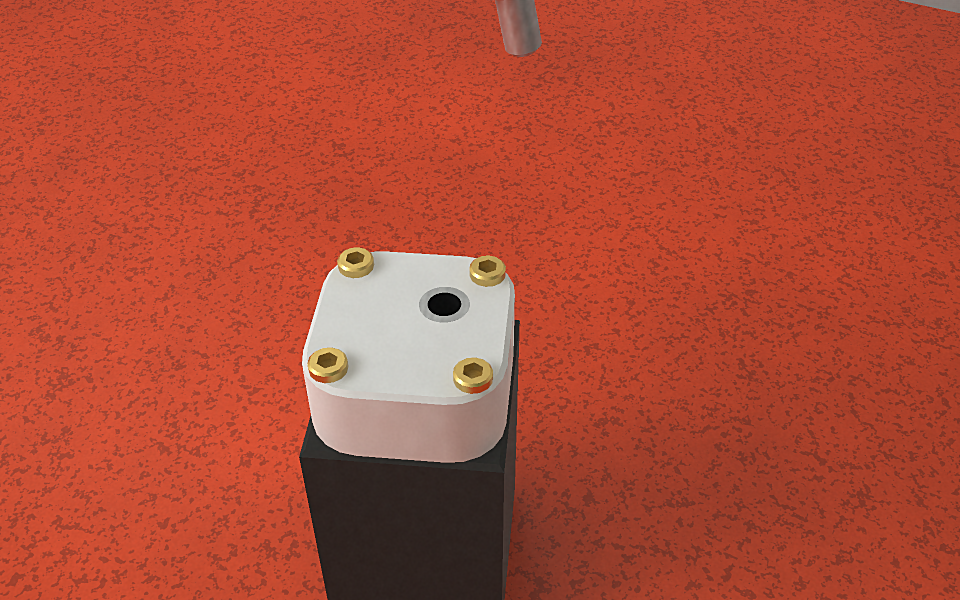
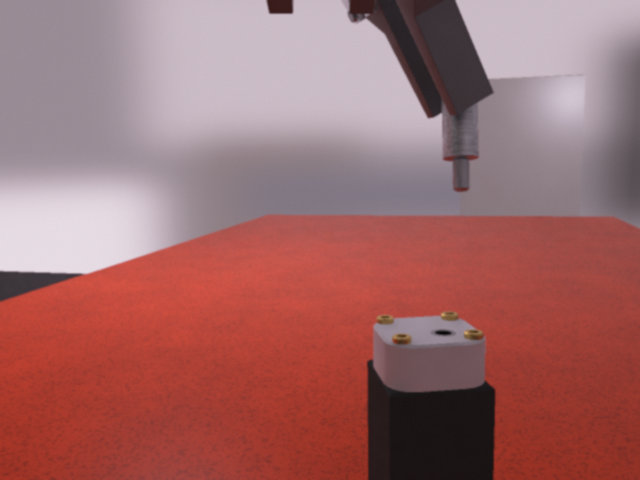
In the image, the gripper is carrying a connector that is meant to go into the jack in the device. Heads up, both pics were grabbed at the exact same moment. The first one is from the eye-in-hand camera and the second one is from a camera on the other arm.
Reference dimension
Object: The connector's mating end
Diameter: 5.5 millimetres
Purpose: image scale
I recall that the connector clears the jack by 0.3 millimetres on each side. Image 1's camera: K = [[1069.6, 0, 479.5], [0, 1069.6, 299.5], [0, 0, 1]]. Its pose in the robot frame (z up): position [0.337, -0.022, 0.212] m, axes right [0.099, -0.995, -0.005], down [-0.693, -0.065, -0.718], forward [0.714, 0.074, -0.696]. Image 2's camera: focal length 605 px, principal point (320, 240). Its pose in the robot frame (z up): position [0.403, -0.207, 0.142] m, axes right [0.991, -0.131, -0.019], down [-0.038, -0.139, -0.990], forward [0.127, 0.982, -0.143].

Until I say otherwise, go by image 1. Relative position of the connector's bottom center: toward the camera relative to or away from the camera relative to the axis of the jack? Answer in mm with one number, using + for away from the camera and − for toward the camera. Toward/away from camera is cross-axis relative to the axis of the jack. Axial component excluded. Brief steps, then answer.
Image 1: bottom at (524, 50), jack at (444, 304)
Image 2: bottom at (461, 191), jack at (443, 332)
Let g be the gap along the axis, d the offset away from image 1's camera, and s the offset to the right in image 1
s ≈ 13.3 mm
In image 1 it looks 37.0 mm out along the axis: 0.72 g + 0.7 d - 0.03 s = 37.0
In image 2 it looks 5.4 mm across the axis (right is positive): 0.91 d + 0.42 s = 5.4
Solving: g = 52.1 mm, d = -0.2 mm
Answer: -0.2
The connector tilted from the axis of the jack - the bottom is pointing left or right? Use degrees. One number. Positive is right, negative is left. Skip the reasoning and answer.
11
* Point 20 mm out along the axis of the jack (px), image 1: (441, 219)
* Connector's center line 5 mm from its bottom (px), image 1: (518, 19)
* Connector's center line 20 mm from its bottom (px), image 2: (460, 131)
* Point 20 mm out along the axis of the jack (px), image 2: (443, 279)
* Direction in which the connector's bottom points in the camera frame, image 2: [0.01, 1.00, -0.06]
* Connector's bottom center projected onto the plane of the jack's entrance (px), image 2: (459, 343)
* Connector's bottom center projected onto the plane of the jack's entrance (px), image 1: (517, 304)
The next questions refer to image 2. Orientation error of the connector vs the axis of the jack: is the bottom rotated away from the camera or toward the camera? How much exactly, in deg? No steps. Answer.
Toward, 12°
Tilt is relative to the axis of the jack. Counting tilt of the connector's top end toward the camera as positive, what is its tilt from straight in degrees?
-12°
